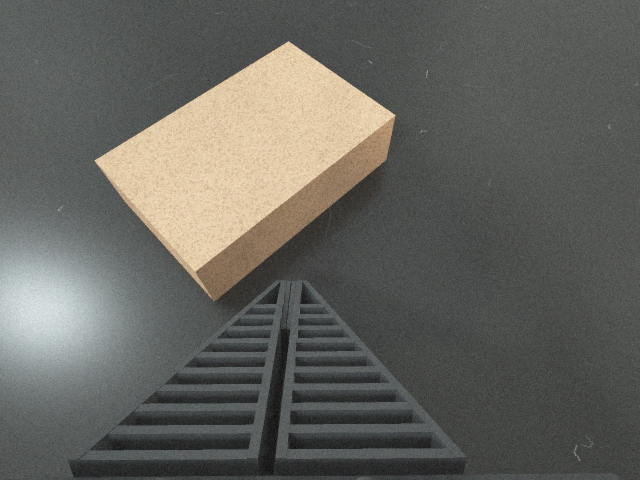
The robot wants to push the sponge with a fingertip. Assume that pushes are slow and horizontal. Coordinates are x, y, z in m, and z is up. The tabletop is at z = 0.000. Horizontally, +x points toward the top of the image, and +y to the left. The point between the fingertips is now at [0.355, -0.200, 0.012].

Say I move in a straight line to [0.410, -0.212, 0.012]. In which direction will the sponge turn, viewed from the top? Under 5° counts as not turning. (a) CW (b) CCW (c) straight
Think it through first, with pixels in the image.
The push goes from [292, 301] to [325, 171].
In the image, it goes mostly up.
The center of mass is at [254, 160].
The push's line passes right of the center of mass.
Pushing up, right of the center of mass, turns it counterclockwise.
Answer: b

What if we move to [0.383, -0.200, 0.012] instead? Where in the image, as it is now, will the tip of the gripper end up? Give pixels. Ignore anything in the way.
[294, 228]
